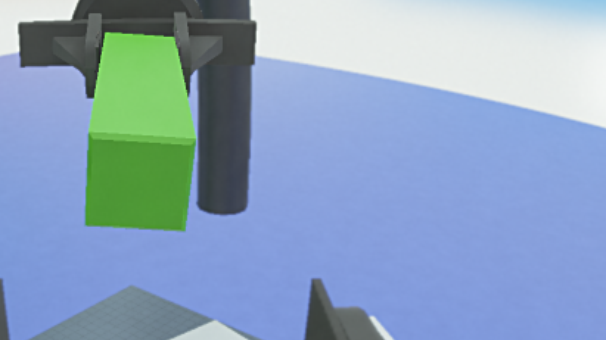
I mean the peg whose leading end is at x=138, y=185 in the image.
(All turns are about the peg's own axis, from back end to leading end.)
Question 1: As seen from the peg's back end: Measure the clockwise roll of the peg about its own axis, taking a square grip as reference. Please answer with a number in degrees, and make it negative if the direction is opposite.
-4.5
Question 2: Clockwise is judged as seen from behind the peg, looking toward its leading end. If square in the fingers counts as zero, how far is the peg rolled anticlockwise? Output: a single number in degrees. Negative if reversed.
4.5
